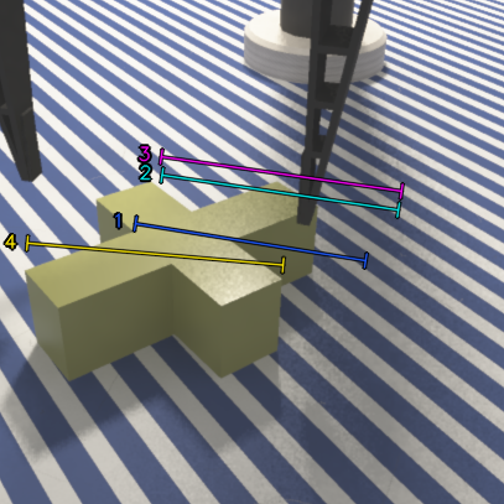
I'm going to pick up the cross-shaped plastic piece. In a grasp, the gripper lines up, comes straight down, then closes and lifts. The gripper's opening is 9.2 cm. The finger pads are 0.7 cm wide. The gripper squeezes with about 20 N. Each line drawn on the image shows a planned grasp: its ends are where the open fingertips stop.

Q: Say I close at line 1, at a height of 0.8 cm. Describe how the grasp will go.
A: It slips out as the fingers close.
